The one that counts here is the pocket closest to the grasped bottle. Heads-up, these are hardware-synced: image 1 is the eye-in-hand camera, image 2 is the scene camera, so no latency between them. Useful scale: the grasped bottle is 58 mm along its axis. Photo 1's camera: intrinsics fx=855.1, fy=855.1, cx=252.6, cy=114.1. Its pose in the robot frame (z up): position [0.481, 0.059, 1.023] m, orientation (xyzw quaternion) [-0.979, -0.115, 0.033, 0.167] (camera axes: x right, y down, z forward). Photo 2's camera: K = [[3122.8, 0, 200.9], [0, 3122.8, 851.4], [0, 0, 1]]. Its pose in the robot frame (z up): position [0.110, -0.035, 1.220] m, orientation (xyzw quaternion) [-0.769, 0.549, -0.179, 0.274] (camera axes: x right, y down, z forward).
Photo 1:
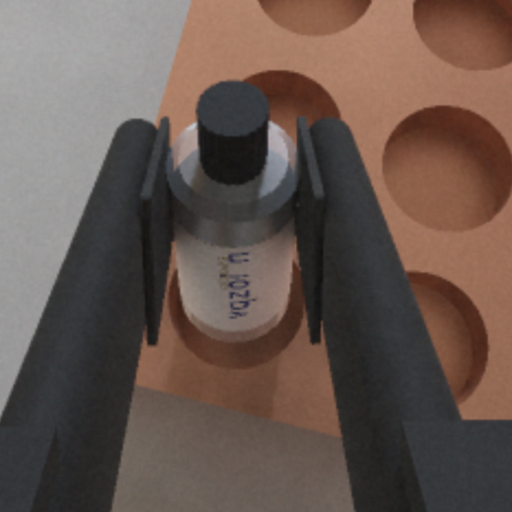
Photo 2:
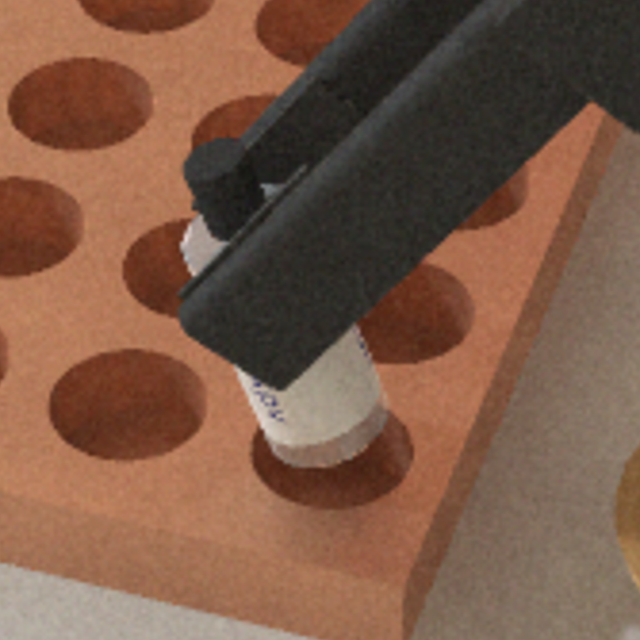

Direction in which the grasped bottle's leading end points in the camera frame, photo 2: [0.35, 0.63, 0.69]
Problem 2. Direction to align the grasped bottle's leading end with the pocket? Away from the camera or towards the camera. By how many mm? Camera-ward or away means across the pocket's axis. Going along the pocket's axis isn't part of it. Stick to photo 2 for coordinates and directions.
0 mm
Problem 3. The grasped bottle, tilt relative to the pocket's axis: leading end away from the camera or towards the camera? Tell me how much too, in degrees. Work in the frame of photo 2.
Towards, 3.4°
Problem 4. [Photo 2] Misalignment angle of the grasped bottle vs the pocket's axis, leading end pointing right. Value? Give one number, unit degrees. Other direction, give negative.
+19.1
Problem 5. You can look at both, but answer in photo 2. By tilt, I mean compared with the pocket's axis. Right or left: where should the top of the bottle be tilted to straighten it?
right
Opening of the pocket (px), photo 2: [331, 450]
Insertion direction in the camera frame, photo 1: [0.03, 0.33, 0.94]
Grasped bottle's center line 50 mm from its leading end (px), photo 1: [233, 140]
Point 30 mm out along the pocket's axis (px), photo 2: [333, 315]
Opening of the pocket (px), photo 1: [236, 297]
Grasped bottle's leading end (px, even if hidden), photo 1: [235, 295]
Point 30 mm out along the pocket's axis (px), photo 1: [228, 273]
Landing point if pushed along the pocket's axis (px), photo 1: [236, 298]
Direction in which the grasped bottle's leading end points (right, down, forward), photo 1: [-0.01, 0.63, 0.78]
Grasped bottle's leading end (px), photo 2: [333, 431]
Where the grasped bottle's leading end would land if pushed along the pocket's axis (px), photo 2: [333, 451]
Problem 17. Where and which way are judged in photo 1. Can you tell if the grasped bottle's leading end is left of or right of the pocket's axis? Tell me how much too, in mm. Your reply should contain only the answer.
0 mm
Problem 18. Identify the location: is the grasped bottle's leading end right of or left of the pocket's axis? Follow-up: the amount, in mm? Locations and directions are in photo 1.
0 mm
